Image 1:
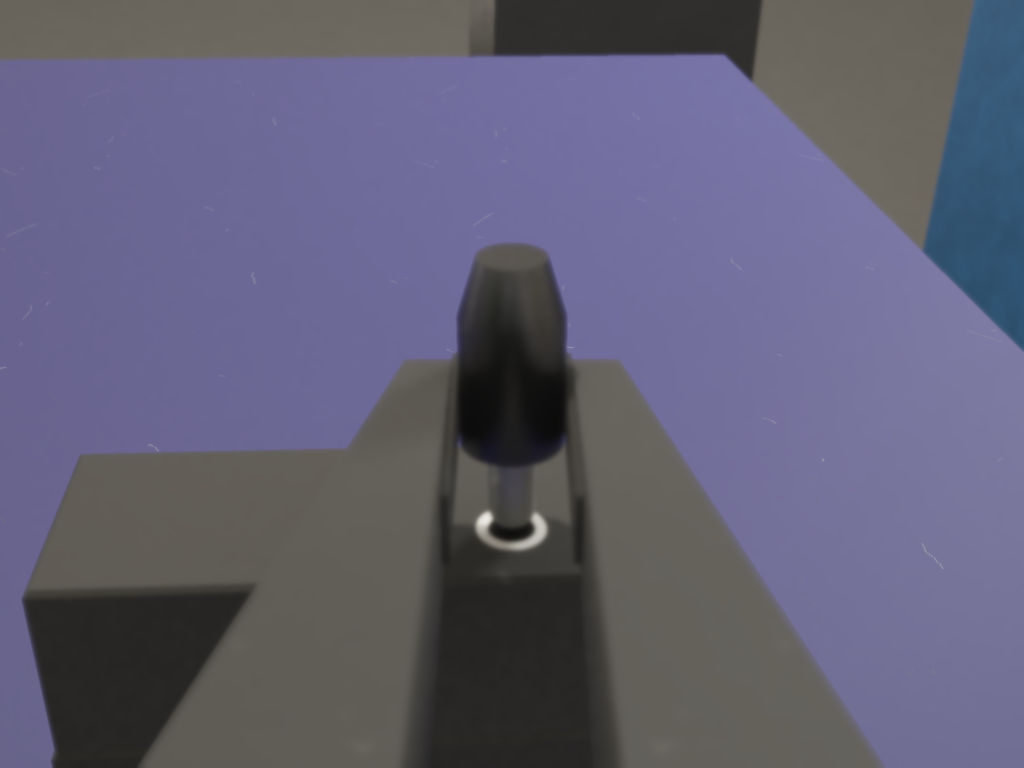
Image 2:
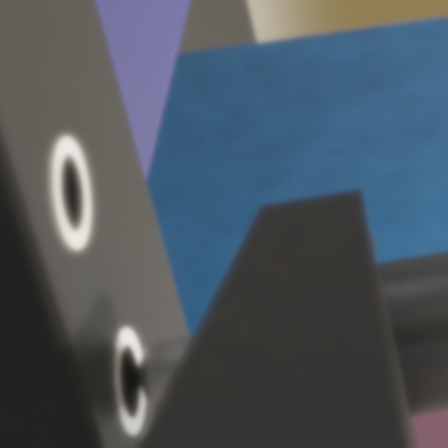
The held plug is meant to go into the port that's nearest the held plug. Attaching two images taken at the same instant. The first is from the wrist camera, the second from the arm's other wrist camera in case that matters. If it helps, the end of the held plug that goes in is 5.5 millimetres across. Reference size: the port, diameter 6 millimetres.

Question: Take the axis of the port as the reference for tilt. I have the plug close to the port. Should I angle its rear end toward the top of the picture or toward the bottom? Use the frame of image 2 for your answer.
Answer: Bottom

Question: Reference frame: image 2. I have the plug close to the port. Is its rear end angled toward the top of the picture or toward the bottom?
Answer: Top
